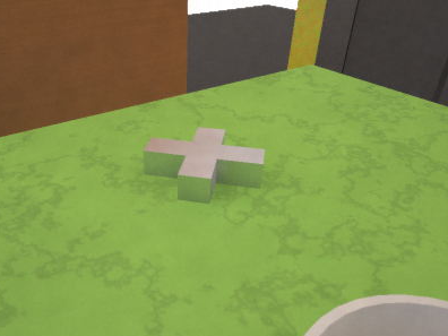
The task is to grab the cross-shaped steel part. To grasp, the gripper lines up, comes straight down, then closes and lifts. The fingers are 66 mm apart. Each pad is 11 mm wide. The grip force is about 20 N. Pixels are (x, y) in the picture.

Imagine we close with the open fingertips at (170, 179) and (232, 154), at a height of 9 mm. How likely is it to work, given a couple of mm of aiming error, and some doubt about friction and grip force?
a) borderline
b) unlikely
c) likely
c
